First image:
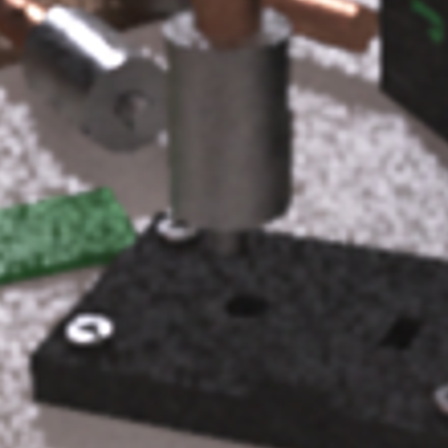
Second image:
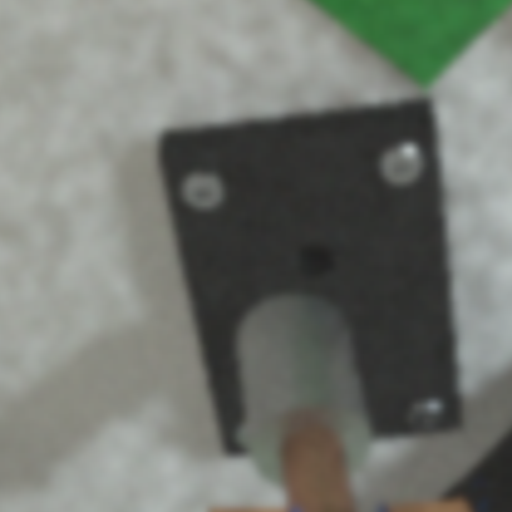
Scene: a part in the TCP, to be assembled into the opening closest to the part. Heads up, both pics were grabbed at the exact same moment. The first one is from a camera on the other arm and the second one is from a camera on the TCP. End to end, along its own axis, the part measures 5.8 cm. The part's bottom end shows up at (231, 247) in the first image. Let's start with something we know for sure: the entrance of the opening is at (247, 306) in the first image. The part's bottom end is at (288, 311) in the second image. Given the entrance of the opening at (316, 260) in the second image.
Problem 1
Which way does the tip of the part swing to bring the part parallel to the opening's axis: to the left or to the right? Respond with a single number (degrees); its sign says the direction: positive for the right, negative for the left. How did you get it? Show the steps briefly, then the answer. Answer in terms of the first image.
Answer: Tip at (231, 247)
20 mm back along its center line: (228, 83)
If it were straight, that would be at (222, 88)
The difference has a component of 6.0 px to the right
At about 8.98 px/mm, that's 6.0 / 8.98 = 0.7 mm
Its back end leans asin(0.7 / 20) = 2° that way, so its tip points to the left
Answer: 2

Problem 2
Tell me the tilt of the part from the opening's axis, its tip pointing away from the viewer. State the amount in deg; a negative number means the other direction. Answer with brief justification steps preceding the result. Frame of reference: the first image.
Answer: Tip at (231, 247)
20 mm back along its center line: (228, 83)
If it were straight, that would be at (222, 88)
The difference has a component of 5.2 px away from the viewer
At about 3.87 px/mm, that's 5.2 / 3.87 = 1.3 mm
Its back end leans asin(1.3 / 20) = 4° that way, so its tip points toward the viewer
Answer: -4

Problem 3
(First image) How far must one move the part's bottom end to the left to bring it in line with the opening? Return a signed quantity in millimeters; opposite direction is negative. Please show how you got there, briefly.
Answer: Tip at (231, 247), opening at (247, 306)
Gap along the axis ≈ 10.3 mm
Pushed straight in, it lands at (235, 323)
Its miss has a component of 12.3 px to the left
Scale that way ≈ 8.31 px/mm
Offset = 12.3 / 8.31 = 1.5 mm
Answer: -1.5

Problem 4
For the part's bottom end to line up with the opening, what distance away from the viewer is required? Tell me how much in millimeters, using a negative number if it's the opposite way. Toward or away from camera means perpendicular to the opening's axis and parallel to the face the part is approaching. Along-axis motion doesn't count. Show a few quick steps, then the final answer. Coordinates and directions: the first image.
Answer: The first image: tip at (231, 247), opening at (247, 306)
The second image: tip at (288, 311), opening at (316, 260)
Let g be the gap along the axis, d the offset away from the first image's camera, and s the offset to the right in the first image
s ≈ -1.5 mm
In the first image it looks 6.9 mm out along the axis: 0.86 g + 0.51 d = 6.9
In the second image it looks -4.1 mm across the axis (right is positive): 0.88 d + 0.47 s = -4.1
Solving: g = 10.3 mm, d = -3.9 mm
Answer: 3.9
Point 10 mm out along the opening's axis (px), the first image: (243, 232)
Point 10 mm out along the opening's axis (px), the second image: (319, 305)
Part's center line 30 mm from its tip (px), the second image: (314, 470)
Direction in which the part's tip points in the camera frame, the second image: [-0.11, -0.38, 0.92]
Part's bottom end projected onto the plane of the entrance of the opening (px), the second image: (287, 265)
